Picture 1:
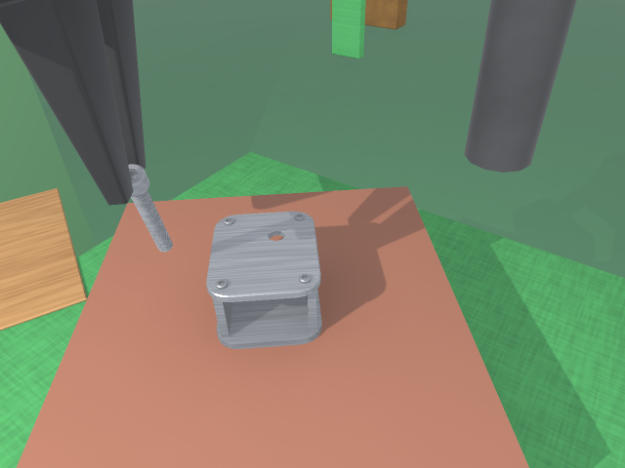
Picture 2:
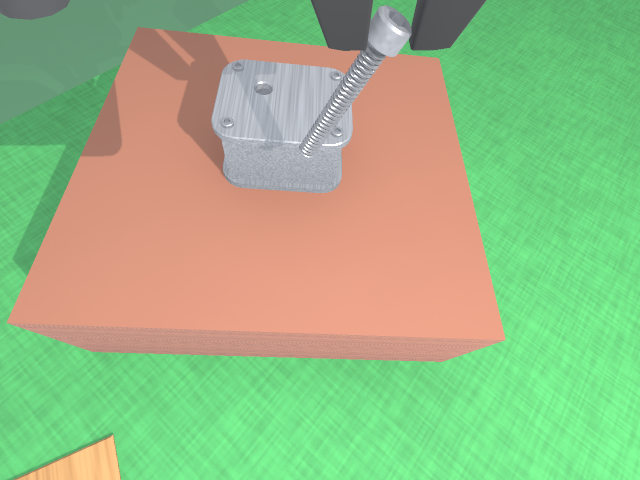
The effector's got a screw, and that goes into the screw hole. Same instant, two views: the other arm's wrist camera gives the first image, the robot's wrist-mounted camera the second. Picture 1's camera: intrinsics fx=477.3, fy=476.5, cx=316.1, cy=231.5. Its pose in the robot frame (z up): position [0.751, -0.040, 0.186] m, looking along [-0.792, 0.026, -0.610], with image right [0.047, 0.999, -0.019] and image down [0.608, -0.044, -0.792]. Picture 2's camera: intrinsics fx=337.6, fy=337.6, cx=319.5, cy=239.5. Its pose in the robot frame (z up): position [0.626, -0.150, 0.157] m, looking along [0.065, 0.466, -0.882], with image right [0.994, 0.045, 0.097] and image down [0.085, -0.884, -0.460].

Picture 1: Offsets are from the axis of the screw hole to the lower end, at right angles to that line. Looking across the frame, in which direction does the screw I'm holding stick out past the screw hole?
To the left.

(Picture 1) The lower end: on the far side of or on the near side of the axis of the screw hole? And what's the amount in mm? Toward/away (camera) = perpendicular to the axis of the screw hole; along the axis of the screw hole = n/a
near side, 9 mm

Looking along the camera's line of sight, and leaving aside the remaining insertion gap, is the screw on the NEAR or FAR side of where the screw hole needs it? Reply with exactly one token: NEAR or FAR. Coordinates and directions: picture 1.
NEAR

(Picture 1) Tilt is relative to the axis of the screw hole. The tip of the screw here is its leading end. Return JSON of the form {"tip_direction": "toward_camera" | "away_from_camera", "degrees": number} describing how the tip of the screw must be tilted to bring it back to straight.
{"tip_direction": "toward_camera", "degrees": 22}

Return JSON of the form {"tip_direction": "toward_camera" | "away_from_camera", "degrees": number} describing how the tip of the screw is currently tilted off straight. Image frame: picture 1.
{"tip_direction": "away_from_camera", "degrees": 22}
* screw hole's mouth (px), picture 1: [276, 234]
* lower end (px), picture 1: [165, 245]
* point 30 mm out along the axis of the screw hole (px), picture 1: [270, 164]
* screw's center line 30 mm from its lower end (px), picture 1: [139, 193]
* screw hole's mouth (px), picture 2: [263, 88]
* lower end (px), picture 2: [306, 151]
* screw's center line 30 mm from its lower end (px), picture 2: [370, 58]
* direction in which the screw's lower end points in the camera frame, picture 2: [-0.46, 0.42, 0.78]
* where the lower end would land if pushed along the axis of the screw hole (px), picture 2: [304, 174]
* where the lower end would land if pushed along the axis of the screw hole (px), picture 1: [171, 268]
